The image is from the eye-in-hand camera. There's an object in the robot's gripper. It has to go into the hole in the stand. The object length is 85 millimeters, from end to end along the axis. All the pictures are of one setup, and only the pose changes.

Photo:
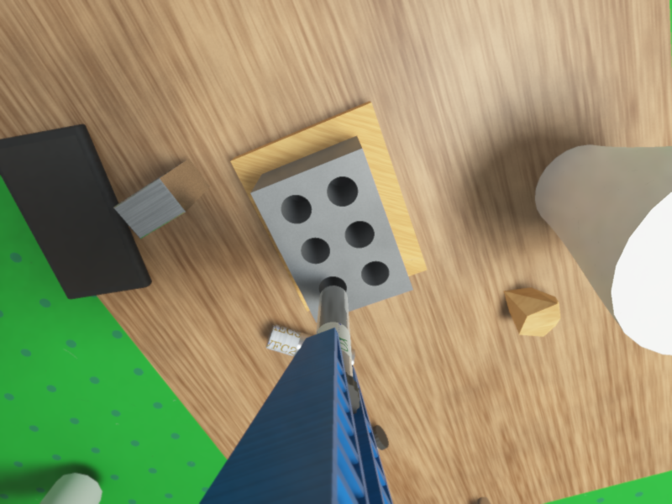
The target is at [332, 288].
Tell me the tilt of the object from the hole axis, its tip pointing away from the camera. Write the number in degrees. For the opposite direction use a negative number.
7
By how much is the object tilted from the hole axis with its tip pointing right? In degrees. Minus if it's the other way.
1
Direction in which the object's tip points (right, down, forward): [0.00, -0.32, 0.95]

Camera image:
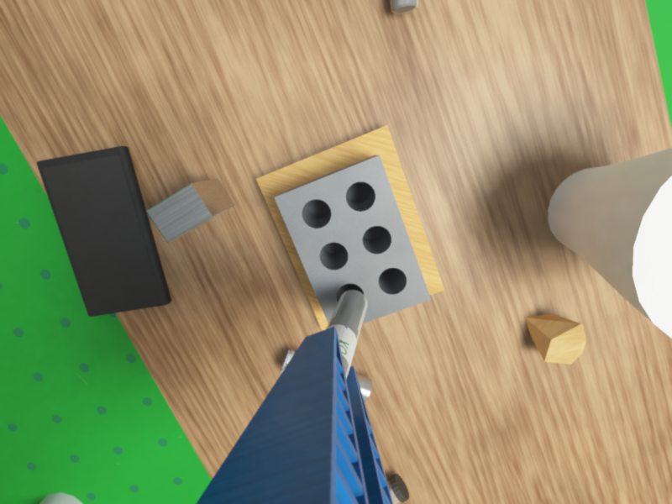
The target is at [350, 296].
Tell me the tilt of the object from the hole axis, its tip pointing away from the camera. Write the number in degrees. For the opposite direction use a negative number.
-3
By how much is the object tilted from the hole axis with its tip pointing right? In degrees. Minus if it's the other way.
10
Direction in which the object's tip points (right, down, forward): [0.19, -0.29, 0.94]

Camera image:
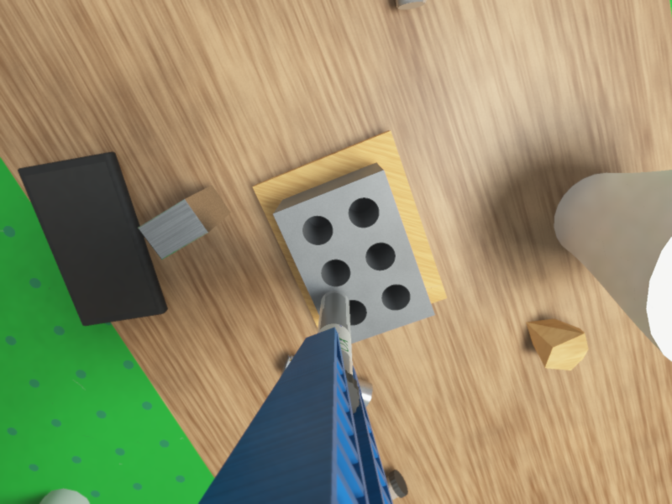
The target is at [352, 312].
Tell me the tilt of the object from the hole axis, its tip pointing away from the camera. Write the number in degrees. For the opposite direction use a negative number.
3
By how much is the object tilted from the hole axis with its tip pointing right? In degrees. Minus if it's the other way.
1
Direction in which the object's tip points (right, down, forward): [0.01, -0.27, 0.96]

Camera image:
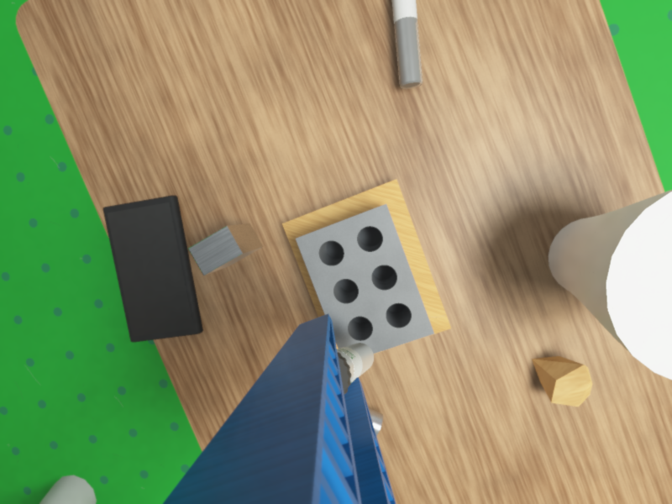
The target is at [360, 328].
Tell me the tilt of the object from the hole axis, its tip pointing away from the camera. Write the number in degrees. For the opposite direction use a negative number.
15
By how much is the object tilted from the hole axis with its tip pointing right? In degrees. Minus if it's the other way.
9
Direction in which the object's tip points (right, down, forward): [0.22, 0.17, 0.96]
